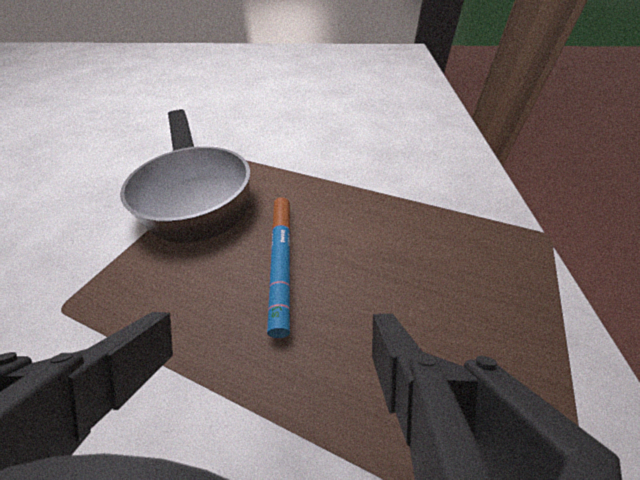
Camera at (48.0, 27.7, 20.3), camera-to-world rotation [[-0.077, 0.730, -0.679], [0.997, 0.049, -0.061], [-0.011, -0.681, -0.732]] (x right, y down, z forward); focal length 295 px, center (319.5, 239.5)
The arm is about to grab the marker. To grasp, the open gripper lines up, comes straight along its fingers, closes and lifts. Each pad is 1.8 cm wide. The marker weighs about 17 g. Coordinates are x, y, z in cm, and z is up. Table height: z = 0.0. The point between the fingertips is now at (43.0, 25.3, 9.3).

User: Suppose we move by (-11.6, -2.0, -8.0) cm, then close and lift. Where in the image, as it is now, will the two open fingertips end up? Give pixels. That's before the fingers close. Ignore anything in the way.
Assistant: (240, 246) and (331, 246)

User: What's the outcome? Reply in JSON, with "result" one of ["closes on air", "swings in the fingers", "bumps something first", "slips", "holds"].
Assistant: {"result": "holds"}

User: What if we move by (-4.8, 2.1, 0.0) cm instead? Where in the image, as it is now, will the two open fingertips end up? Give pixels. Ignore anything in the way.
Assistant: (252, 246) and (410, 246)

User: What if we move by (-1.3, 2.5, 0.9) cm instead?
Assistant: (237, 296) and (436, 297)

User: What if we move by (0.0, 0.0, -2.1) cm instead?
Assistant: (189, 354) and (366, 356)

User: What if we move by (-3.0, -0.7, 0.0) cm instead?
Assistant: (185, 272) and (354, 272)
